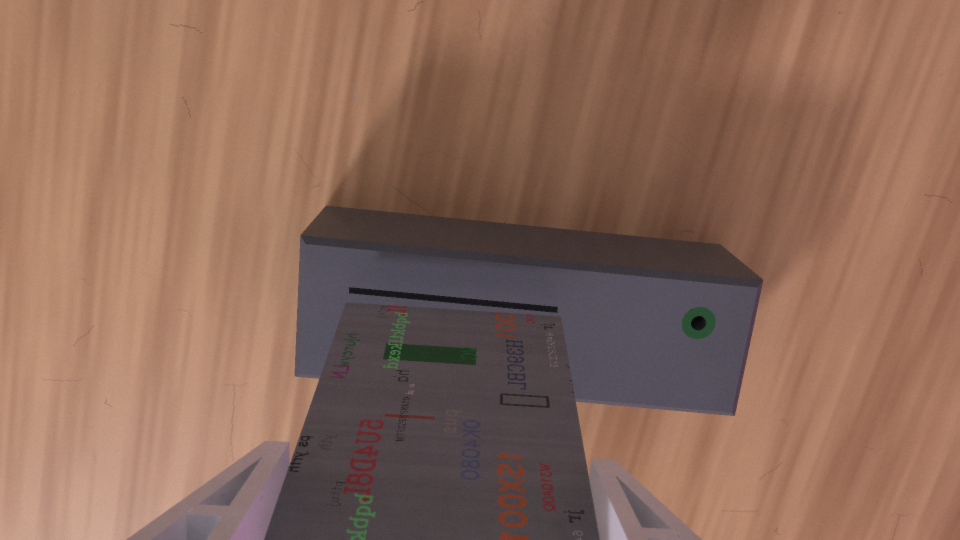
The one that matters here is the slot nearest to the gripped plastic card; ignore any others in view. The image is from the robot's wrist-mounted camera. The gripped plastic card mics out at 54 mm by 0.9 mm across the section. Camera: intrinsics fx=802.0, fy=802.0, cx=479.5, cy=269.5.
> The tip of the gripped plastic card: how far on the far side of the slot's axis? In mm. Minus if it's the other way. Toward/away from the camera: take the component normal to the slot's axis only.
0

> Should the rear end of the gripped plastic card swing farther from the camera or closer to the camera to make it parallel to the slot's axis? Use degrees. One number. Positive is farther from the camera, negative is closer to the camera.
-9.0

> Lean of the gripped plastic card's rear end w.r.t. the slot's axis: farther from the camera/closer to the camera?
farther

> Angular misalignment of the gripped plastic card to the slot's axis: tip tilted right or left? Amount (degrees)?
0.4 degrees right

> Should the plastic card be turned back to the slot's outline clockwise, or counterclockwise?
clockwise

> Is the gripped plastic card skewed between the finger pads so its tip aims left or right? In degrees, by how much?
0.7 degrees right

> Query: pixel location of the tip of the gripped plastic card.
[453, 310]

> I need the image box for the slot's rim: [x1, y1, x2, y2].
[351, 287, 555, 312]

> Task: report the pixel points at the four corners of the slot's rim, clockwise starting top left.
[351, 287], [555, 306], [554, 312], [351, 293]

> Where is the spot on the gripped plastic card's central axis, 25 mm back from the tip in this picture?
[449, 363]

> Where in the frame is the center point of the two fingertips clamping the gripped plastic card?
[440, 472]

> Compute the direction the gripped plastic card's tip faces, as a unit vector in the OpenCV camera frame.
[0.01, -0.42, 0.91]

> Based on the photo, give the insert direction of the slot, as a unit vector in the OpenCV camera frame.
[-0.01, -0.28, 0.96]

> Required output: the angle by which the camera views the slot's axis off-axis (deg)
18.3

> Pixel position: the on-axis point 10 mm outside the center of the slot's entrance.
[453, 312]

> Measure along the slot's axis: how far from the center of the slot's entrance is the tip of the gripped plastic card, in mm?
8 mm

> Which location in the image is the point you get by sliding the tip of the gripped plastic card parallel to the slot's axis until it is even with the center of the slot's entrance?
[454, 299]

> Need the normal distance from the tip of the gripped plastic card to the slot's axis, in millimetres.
0
